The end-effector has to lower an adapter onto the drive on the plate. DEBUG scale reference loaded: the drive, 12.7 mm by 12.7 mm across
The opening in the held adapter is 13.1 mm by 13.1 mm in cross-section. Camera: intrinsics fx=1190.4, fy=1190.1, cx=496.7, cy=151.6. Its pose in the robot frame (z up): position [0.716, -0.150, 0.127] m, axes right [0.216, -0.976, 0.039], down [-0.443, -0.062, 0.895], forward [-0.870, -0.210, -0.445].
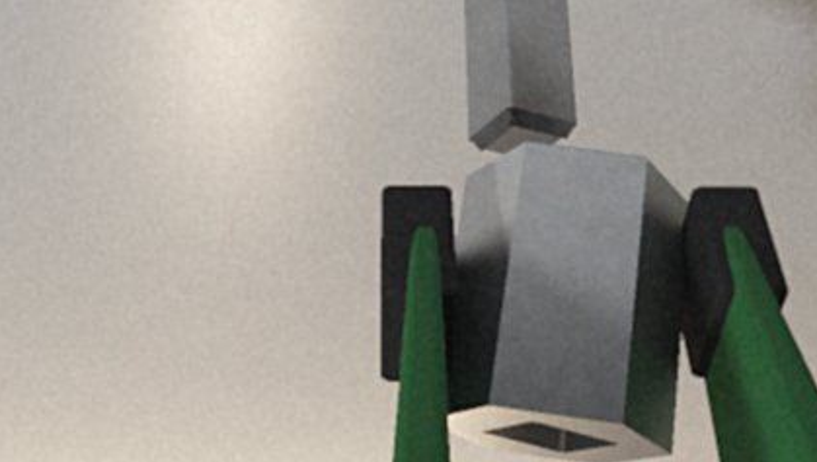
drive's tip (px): (523, 143)
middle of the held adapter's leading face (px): (578, 188)
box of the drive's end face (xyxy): [476, 122, 570, 164]
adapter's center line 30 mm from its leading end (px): (553, 402)
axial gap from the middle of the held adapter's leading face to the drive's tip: 13.5 mm
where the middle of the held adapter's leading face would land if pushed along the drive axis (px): (571, 103)
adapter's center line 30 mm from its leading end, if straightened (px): (594, 402)
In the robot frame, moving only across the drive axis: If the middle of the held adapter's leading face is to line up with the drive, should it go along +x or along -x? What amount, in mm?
-x, 13.5 mm
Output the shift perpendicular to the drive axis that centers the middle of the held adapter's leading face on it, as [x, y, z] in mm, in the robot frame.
[-13.5, 4.0, 0.0]
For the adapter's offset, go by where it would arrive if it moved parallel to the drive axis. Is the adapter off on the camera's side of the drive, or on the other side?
the camera's side
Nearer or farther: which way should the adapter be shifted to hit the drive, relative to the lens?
Farther
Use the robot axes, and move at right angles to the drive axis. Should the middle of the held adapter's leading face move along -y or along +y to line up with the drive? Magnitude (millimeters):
+y, 4.0 mm
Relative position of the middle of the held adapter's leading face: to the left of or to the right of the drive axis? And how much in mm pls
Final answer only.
right, 7.6 mm
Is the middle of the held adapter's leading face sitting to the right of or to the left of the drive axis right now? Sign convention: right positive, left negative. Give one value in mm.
+7.6
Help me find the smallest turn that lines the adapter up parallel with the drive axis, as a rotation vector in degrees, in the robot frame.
[9, 4, 0]
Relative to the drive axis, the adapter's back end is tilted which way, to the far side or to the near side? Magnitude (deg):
far side, 1 deg
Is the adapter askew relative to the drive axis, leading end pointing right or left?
right
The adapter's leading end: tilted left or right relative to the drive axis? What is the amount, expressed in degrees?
right, 10 deg
